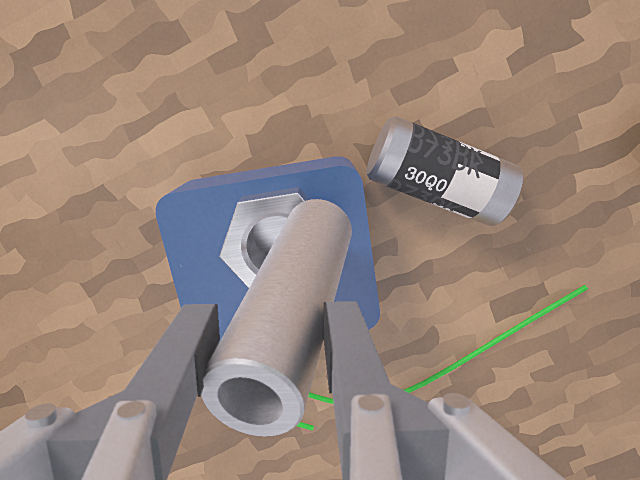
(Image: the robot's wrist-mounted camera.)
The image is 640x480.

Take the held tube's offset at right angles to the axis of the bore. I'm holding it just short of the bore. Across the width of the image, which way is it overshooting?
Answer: To the right.
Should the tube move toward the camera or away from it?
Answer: away
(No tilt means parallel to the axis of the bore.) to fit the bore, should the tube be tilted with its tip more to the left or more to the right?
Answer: left
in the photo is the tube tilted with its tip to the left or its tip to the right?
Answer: right
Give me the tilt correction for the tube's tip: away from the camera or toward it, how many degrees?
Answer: Away from the camera, 15°
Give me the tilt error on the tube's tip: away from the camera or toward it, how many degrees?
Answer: Toward the camera, 15°
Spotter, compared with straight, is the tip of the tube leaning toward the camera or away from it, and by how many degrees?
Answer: Toward the camera, 15°
